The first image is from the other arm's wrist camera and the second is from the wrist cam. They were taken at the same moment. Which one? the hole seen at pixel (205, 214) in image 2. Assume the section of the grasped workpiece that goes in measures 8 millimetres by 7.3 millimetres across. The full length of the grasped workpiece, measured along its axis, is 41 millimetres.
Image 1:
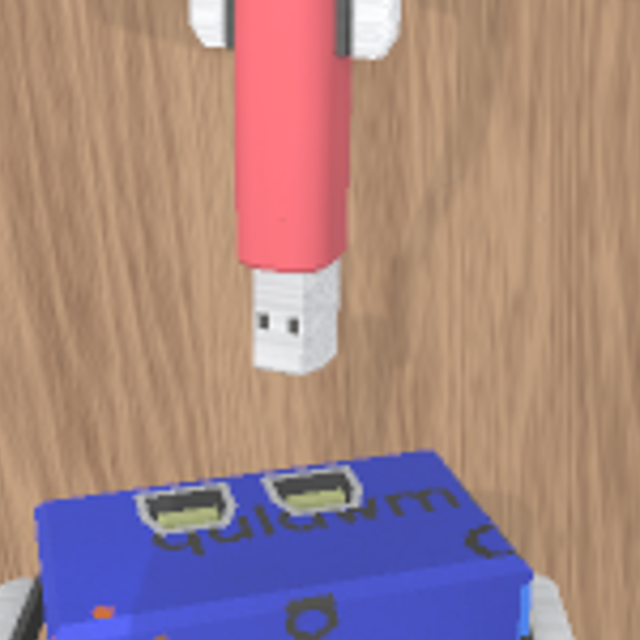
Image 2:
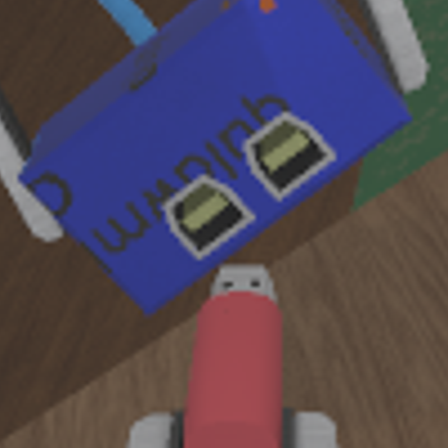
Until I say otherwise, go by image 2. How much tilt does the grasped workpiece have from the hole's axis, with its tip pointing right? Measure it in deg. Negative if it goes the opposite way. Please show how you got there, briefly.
Tip at (243, 290)
30 mm back along its center line: (235, 412)
If it were straight, that would be at (245, 411)
The difference has a component of 10.3 px left
At about 9.19 px/mm, that's 10.3 / 9.19 = 1.1 mm
Its rear end leans asin(1.1 / 30) = 2° that way, so its tip points right
Answer: 2
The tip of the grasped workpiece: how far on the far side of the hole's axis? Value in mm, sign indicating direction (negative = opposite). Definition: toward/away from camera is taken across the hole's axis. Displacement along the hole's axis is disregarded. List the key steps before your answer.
Image 2: tip at (243, 290), hole at (205, 214)
Image 1: tip at (291, 361), hole at (315, 490)
Let g be the gap along the axis, d the offset away from image 2's camera, and s the offset to the right in image 2
s ≈ 5.3 mm
In image 2 it looks 9.6 mm out along the axis: 0.38 g + 0.92 d - 0.04 s = 9.6
In image 1 it looks 14.3 mm out along the axis: 0.88 g + 0.42 d + 0.21 s = 14.3
Solving: g = 12.3 mm, d = 5.6 mm
Answer: 5.6
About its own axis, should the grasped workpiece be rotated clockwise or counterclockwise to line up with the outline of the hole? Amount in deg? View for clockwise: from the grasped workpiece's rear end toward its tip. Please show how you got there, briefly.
Across its tip, its midline runs from (213, 291) to (274, 289)
Matched to the hole, that would run from (220, 307) to (267, 273)
So it's rolled about 37° clockwise
Answer: Counterclockwise, 37 deg
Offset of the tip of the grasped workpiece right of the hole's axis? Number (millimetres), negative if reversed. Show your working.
Tip at (243, 290), hole at (205, 214)
Gap along the axis ≈ 12.4 mm
Pushed straight in, it lands at (242, 251)
Its miss has a component of 38.4 px right
Scale that way ≈ 7.23 px/mm
Offset = 38.4 / 7.23 = 5.3 mm
Answer: 5.3
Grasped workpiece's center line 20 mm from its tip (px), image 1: (292, 181)
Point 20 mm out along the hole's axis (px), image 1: (311, 317)
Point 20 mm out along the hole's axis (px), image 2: (201, 277)
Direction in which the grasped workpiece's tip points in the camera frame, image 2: [0.01, -0.43, 0.90]
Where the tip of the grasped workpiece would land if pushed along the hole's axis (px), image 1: (294, 461)
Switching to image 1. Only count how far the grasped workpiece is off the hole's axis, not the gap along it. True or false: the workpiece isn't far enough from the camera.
False
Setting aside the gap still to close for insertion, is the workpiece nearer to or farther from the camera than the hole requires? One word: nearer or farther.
farther
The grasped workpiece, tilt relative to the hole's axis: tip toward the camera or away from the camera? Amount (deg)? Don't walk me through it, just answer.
Away, 1 deg
